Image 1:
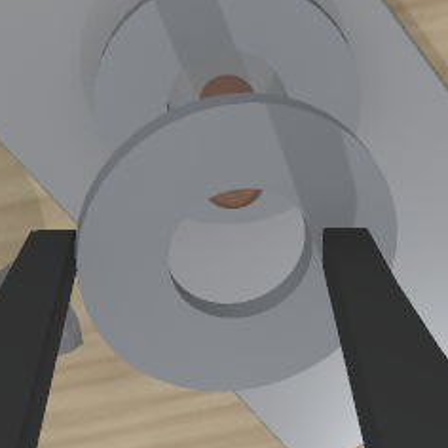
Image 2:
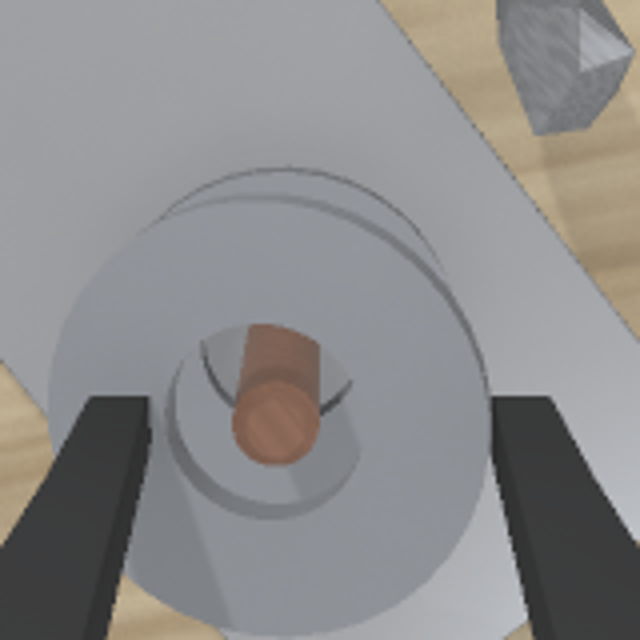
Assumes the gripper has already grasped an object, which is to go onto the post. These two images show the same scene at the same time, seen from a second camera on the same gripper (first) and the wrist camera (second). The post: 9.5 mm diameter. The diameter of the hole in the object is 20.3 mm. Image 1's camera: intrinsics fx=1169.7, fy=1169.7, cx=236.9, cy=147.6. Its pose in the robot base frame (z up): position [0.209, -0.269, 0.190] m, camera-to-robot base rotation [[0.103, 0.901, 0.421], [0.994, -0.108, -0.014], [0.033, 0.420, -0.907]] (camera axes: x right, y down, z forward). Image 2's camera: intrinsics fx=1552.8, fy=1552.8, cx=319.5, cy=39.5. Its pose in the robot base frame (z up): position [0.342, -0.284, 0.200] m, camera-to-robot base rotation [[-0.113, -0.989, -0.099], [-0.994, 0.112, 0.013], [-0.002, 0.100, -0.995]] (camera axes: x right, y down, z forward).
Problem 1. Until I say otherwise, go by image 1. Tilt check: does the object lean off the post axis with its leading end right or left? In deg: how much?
left, 9.6°
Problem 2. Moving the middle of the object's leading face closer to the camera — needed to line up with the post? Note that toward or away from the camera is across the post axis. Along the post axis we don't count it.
yes
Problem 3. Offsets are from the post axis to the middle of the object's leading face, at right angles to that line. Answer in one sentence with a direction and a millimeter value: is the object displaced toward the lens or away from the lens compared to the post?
It is displaced 5.0 mm away from the lens.
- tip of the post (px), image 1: (233, 185)
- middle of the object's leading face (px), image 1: (235, 241)
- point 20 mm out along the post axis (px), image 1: (237, 254)
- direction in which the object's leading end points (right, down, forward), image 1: [-0.20, -0.40, 0.90]
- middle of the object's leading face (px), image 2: (271, 408)
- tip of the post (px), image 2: (275, 429)
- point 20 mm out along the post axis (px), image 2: (268, 503)
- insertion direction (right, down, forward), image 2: [0.00, -0.10, 1.00]
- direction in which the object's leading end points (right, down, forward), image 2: [0.17, -0.11, 0.98]
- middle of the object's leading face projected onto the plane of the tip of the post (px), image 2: (273, 384)
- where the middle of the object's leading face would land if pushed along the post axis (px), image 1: (233, 215)
